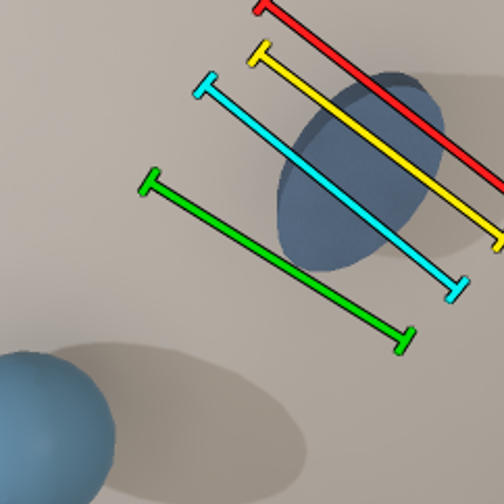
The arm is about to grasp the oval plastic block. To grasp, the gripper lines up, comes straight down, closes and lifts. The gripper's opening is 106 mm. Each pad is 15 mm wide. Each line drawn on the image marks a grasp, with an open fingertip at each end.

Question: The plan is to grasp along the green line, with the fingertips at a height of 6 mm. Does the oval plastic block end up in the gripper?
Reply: No
